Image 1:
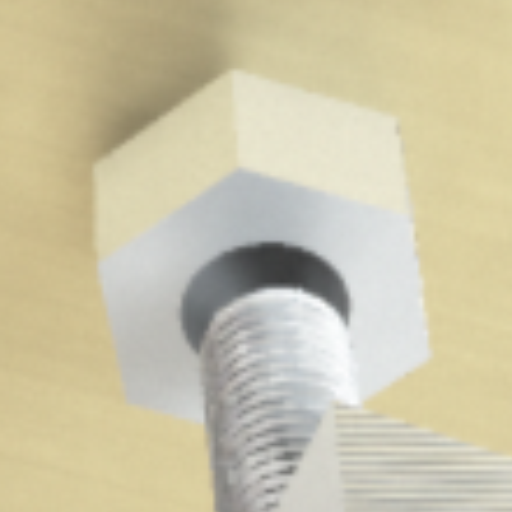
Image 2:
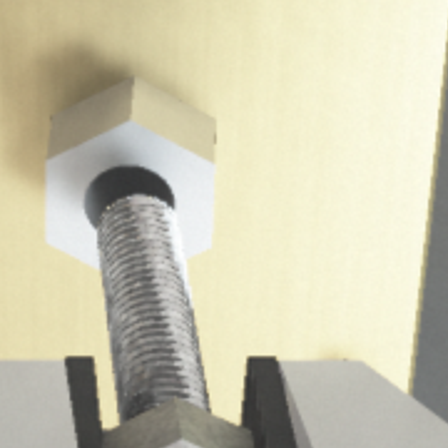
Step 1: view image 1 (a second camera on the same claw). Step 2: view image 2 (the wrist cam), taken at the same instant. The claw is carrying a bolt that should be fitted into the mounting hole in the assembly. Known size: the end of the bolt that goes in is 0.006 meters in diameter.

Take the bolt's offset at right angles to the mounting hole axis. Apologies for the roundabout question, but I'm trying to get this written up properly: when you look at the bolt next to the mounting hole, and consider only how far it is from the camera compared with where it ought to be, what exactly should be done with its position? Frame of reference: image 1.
Move it farther from the camera
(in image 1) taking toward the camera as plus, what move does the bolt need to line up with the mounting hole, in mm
-0.7 mm
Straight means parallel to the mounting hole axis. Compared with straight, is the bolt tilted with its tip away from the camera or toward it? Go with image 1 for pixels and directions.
It's tilted with its tip away from the camera.
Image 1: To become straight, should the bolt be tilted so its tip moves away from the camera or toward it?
It should be tilted so its tip moves toward the camera.
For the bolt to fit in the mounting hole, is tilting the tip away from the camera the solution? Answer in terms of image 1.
No
